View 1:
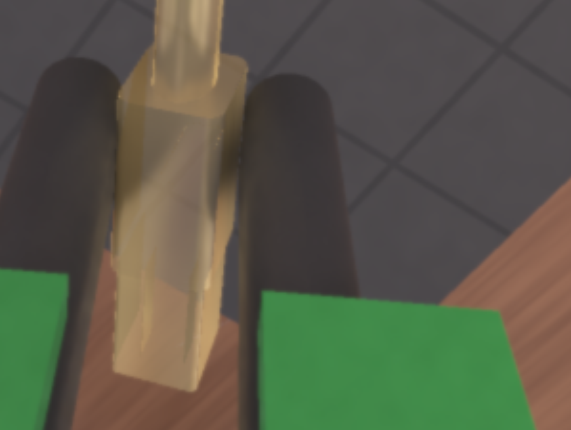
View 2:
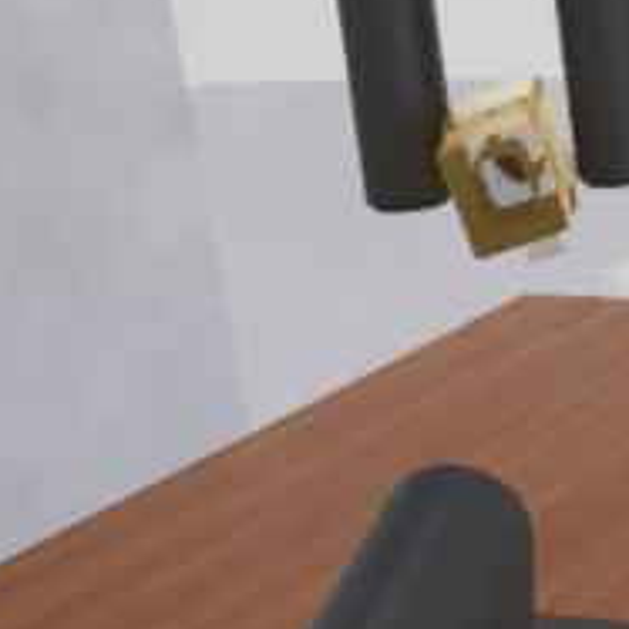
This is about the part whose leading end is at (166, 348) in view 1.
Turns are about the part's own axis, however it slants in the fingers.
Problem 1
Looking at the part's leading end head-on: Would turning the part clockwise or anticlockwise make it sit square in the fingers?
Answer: clockwise
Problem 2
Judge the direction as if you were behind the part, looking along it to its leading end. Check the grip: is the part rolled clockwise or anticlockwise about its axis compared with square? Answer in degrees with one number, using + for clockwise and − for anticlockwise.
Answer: 13
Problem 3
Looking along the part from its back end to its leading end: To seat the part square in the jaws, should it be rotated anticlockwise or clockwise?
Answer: anticlockwise
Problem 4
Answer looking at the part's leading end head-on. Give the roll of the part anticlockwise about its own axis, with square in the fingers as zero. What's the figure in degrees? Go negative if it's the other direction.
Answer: 13
